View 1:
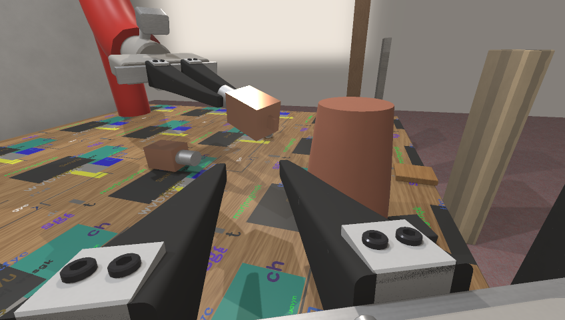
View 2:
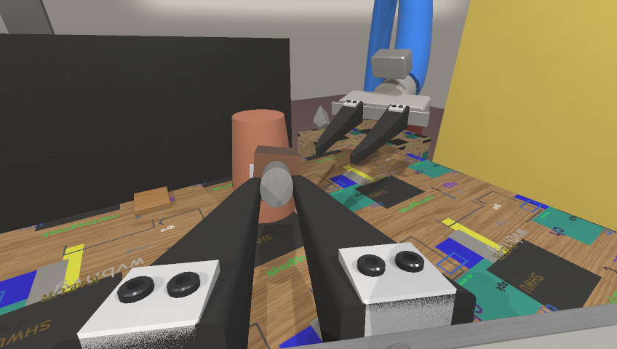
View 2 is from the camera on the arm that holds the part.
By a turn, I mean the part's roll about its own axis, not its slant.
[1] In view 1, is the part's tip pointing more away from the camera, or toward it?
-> toward
